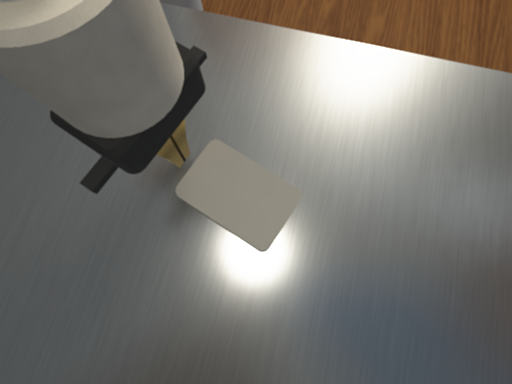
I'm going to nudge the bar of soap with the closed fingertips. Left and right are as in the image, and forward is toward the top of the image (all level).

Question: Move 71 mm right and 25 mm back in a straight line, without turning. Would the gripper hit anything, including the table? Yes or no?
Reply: Yes
